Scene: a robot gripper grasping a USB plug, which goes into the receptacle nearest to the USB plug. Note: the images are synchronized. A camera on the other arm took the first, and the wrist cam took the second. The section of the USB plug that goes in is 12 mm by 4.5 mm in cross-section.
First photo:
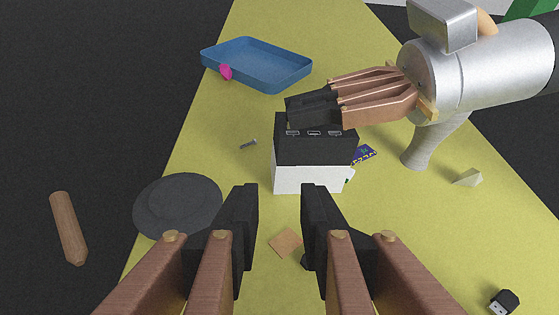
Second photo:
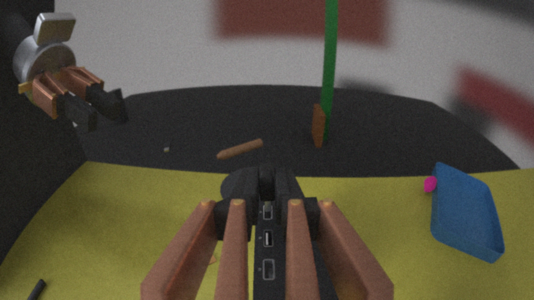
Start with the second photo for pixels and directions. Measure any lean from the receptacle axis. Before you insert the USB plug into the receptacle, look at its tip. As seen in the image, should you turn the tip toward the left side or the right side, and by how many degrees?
The left side, 2.4 degrees
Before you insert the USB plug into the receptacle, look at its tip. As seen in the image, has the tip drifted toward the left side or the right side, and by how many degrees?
The right side, 2.4 degrees
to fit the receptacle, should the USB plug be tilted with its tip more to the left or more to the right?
left
